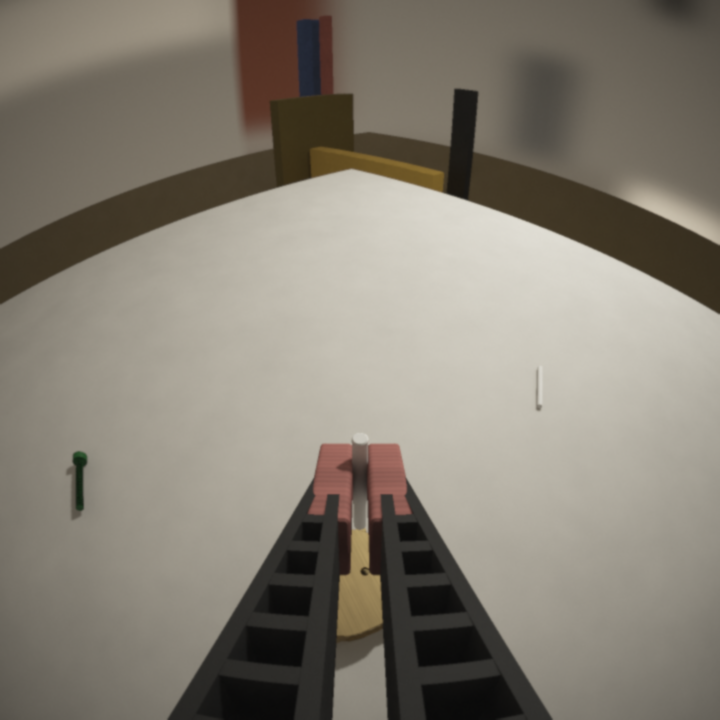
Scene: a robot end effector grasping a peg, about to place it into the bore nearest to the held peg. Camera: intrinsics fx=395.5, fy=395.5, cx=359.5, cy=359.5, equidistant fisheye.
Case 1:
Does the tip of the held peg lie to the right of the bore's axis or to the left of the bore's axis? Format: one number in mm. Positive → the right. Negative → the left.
-2

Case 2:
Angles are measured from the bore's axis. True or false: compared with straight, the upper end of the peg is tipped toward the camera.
False

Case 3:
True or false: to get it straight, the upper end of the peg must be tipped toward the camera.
True

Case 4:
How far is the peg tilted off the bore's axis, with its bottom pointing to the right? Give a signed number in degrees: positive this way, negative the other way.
0

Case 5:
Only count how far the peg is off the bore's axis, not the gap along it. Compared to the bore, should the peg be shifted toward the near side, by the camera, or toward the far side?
Toward the far side, 4 mm.

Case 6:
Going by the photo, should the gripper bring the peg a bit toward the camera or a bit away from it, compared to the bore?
A bit away from the camera, 4 mm.
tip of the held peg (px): (360, 524)
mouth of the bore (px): (365, 571)
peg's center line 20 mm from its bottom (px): (360, 492)
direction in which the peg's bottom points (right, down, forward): [0.00, 0.79, 0.61]
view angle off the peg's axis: 28°
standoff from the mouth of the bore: 63 mm
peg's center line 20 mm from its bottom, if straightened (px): (359, 496)
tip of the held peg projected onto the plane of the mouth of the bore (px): (360, 579)
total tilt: 3°
